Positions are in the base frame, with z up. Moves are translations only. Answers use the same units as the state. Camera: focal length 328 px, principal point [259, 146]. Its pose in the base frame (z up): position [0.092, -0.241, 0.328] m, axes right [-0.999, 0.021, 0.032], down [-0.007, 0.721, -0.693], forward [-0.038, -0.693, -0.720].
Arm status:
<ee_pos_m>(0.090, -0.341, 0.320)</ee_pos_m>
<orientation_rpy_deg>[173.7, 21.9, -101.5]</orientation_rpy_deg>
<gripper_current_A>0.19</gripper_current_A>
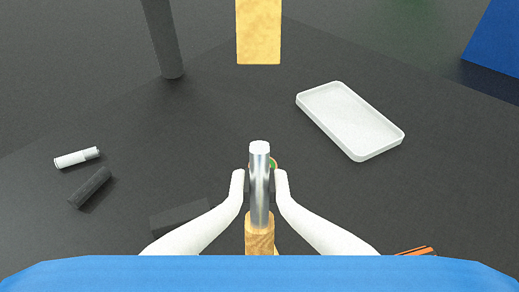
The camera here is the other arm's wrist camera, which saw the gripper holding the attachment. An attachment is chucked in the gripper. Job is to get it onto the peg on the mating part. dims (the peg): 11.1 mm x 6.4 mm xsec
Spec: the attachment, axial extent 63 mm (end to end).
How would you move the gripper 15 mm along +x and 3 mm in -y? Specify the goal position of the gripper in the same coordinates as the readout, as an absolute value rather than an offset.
(0.105, -0.344, 0.320)
